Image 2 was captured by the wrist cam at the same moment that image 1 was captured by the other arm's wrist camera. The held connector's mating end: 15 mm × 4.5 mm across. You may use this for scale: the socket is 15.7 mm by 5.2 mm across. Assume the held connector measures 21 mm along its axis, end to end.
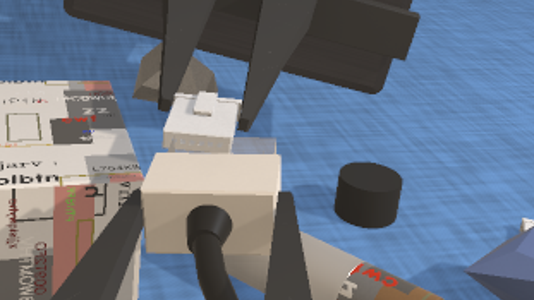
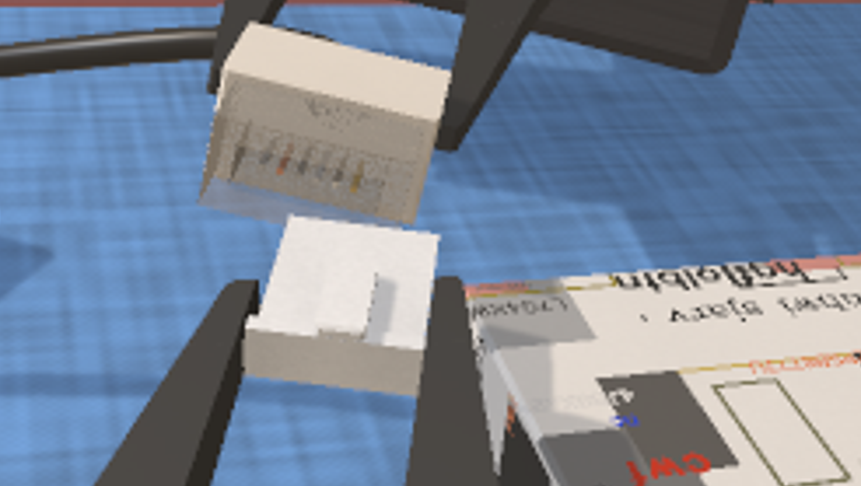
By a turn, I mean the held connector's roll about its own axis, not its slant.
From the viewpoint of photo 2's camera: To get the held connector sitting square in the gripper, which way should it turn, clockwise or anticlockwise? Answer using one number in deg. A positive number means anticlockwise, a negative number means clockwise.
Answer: +9
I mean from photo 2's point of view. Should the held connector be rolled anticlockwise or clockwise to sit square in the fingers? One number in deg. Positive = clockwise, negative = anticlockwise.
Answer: -9
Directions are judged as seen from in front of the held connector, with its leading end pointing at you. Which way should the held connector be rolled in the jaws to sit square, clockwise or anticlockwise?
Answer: Clockwise
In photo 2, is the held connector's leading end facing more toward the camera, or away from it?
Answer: Away
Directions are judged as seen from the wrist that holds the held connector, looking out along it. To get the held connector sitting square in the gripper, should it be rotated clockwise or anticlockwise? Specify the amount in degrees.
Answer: Anticlockwise, 9°
